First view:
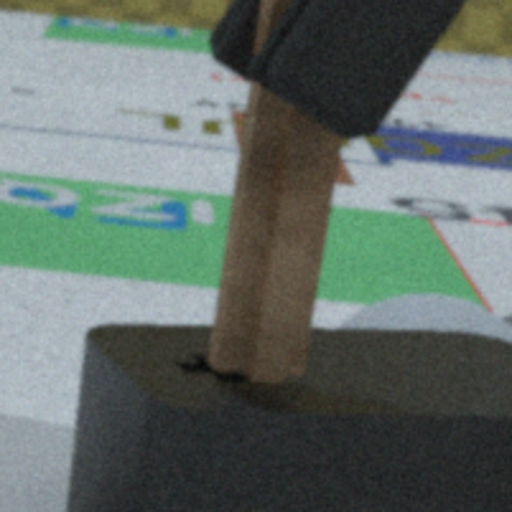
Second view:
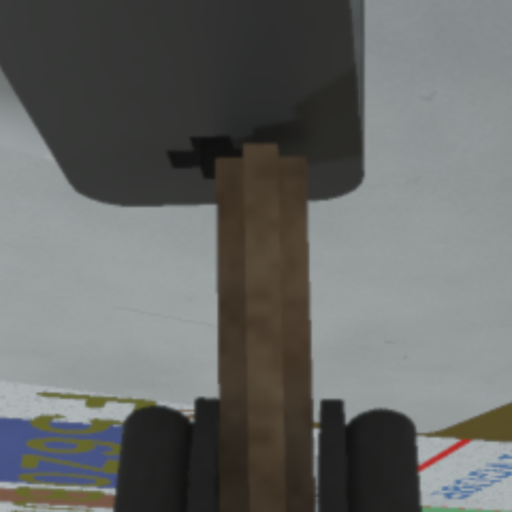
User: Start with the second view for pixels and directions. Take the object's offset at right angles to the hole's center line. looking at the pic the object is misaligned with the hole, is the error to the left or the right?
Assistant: to the right
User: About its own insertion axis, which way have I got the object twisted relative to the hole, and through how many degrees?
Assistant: Clockwise, through 6 degrees.
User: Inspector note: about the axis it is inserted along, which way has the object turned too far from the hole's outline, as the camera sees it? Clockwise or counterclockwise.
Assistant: clockwise
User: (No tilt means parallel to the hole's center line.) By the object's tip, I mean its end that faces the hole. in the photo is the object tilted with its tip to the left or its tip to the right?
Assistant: left
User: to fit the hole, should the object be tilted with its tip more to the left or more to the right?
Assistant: right
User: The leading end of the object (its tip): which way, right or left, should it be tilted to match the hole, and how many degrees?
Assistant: Right, 2°
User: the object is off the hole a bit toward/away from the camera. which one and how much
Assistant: toward, 1.9 mm
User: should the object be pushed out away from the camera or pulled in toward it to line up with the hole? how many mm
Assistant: pushed out away from the camera, 1.9 mm
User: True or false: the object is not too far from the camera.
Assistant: True
